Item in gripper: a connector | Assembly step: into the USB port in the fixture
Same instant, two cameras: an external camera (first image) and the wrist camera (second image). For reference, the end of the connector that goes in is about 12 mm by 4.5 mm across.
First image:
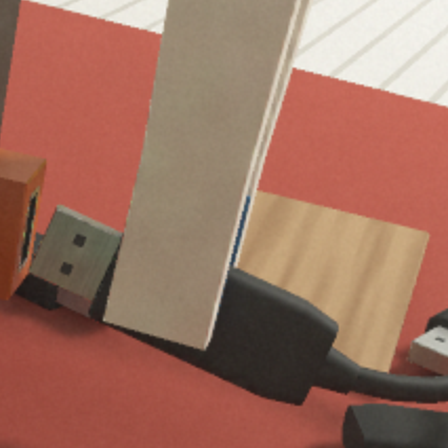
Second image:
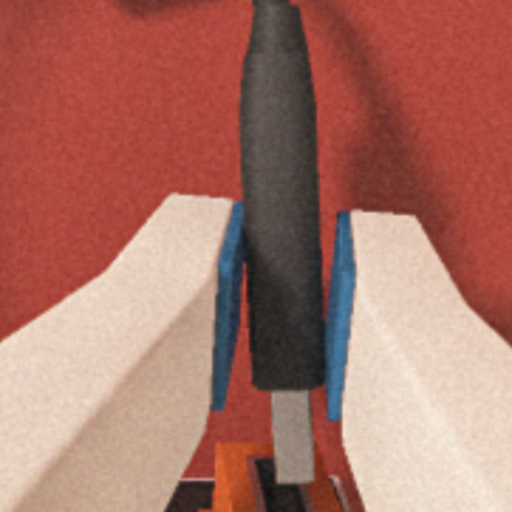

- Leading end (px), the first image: (42, 237)
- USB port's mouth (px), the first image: (28, 229)
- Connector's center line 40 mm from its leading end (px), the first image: (264, 339)
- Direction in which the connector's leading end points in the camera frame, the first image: [-0.90, -0.41, 0.12]
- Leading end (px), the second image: (296, 466)
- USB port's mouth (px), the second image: (279, 485)
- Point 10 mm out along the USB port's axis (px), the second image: (285, 417)
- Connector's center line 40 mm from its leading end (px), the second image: (280, 138)
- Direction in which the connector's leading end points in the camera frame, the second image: [0.03, 1.00, 0.09]
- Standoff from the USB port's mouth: 3.0 mm
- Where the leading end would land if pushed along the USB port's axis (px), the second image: (294, 485)
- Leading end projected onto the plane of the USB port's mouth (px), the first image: (25, 233)

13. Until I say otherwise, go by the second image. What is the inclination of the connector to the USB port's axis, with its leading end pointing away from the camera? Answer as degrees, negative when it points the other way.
-12.6

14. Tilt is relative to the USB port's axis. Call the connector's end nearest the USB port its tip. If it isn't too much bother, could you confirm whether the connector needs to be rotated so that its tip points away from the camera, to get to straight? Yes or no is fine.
Yes

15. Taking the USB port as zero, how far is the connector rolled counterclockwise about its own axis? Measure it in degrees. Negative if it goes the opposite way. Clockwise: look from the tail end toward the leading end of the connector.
-10.7

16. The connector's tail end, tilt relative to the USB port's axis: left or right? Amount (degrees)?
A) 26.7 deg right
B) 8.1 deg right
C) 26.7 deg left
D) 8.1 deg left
D

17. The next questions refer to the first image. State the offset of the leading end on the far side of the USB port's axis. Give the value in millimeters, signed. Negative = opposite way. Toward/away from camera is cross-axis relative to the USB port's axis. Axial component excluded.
-1.7

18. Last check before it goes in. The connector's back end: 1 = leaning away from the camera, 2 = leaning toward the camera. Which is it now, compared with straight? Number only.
1

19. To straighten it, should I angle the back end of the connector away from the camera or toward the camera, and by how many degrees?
Toward the camera, 10.4 degrees
